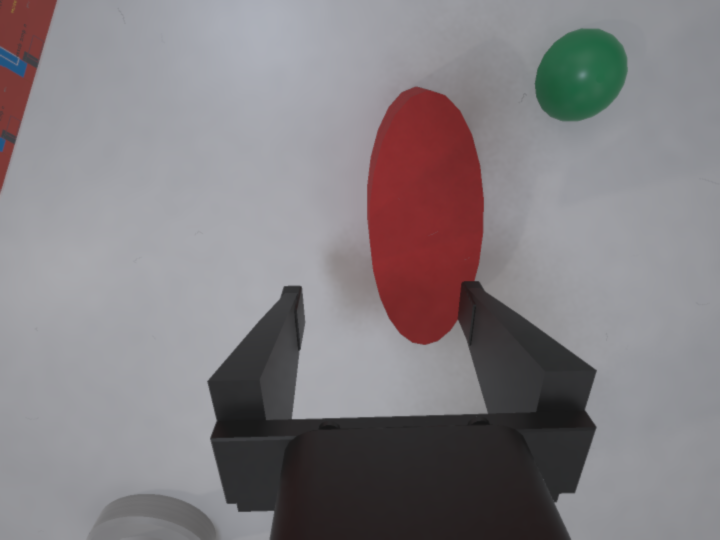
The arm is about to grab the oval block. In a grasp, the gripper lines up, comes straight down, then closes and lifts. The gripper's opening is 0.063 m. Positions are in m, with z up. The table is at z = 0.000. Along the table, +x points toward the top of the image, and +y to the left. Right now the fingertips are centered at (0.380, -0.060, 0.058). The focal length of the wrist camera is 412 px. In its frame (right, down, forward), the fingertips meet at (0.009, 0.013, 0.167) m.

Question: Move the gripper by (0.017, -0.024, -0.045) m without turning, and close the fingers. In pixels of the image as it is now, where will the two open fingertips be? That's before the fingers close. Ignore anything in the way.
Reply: (360, 227) and (489, 223)

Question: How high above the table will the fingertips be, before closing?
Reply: 0.013 m

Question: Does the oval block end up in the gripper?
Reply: Yes.
